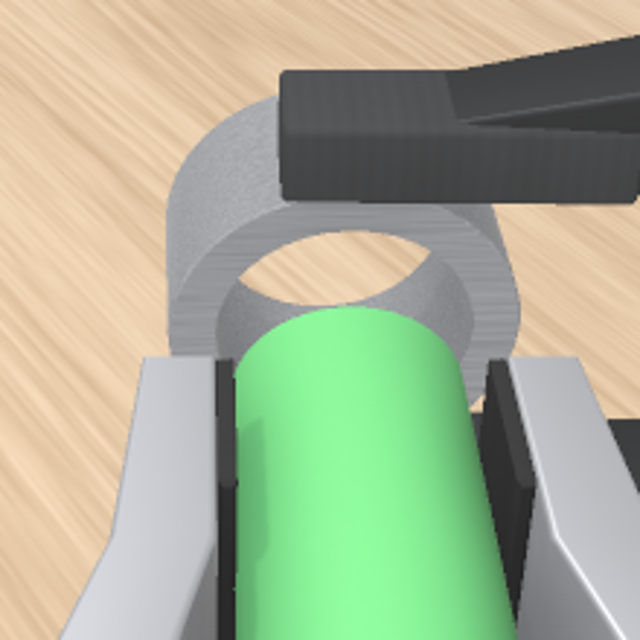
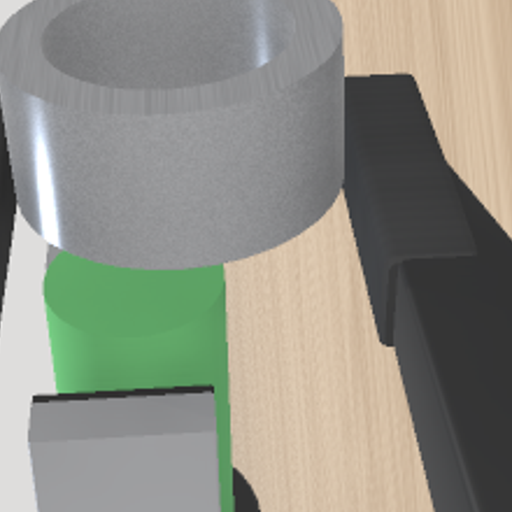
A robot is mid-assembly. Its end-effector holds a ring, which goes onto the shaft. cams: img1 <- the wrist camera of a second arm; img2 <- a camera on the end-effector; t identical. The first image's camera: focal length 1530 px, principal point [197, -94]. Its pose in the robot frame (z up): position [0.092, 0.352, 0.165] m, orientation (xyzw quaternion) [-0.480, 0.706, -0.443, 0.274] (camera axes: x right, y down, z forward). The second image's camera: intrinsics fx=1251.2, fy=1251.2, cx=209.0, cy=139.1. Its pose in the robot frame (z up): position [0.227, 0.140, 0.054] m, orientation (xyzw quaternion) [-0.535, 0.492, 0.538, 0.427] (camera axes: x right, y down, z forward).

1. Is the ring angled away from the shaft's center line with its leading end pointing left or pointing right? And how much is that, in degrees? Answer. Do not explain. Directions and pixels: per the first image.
right, 2°
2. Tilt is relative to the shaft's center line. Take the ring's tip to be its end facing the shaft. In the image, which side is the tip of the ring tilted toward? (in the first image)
Right
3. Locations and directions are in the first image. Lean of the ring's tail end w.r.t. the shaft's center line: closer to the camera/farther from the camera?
closer
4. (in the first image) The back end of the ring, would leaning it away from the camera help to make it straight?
Yes
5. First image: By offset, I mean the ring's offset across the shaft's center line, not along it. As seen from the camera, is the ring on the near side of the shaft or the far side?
far
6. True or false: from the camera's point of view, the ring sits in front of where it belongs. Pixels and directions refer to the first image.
False
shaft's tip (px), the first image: [346, 396]
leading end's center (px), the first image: [344, 331]
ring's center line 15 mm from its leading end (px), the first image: [329, 238]
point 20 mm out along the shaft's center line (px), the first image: [331, 258]
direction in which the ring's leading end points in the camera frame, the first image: [0.03, 0.48, -0.88]
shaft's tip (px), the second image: [134, 277]
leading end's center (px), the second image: [180, 174]
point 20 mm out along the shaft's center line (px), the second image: [122, 141]
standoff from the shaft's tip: 16 mm
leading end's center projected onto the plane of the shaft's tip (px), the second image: [186, 281]
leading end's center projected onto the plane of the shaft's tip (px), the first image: [358, 445]
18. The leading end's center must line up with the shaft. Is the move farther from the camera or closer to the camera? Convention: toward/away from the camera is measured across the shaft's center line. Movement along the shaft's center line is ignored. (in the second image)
farther
